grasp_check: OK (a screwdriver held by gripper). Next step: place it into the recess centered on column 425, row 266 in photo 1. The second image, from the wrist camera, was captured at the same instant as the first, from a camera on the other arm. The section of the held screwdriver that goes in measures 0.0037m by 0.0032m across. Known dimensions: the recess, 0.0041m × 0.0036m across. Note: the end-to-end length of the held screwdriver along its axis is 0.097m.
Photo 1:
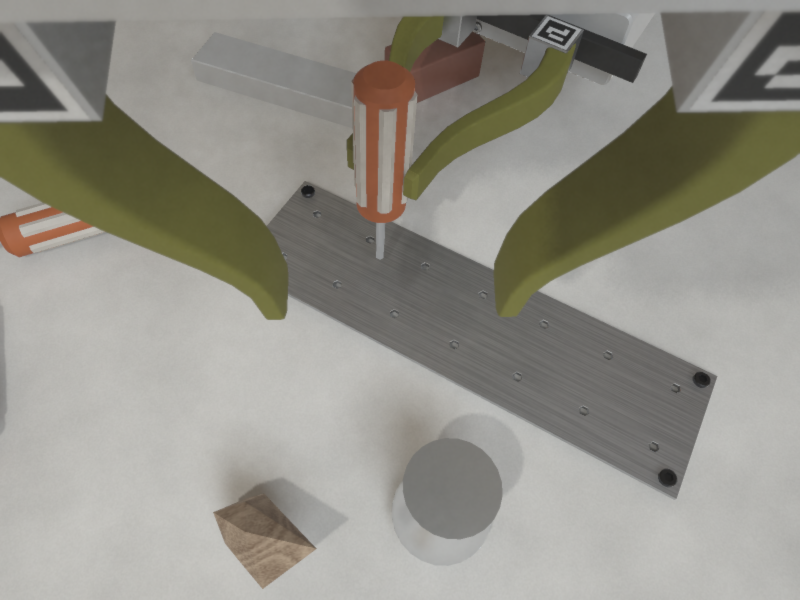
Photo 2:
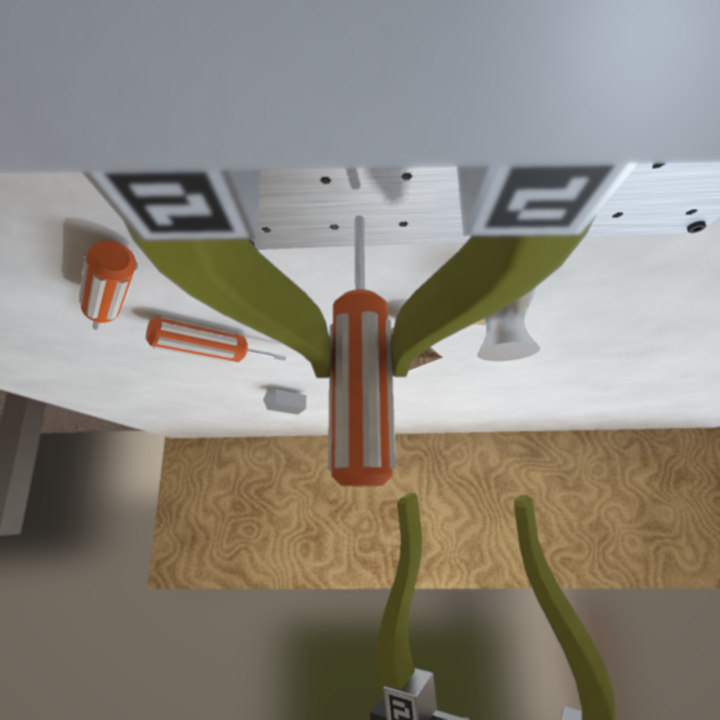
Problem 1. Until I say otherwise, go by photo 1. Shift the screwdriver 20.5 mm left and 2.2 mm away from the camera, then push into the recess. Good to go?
No. That move goes the wrong way. Shift the screwdriver 20.5 mm right and 2.2 mm away from the camera. Then guide it straight in.
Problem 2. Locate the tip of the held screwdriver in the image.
[379, 256]
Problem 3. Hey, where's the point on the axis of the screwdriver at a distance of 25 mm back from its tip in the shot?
[380, 221]
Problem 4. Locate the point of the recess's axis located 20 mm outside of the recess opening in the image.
[428, 240]
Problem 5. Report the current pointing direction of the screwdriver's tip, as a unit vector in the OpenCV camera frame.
[-0.03, 0.51, 0.86]
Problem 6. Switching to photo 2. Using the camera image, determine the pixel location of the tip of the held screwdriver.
[359, 217]
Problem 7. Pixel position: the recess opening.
[406, 176]
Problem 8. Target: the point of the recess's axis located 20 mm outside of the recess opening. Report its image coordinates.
[409, 225]
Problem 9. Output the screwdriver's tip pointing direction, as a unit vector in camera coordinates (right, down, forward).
[-0.01, -0.95, 0.30]
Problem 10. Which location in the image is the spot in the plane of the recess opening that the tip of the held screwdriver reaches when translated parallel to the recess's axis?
[359, 198]
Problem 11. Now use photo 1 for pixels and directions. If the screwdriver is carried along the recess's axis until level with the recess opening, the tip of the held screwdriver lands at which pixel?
[379, 267]
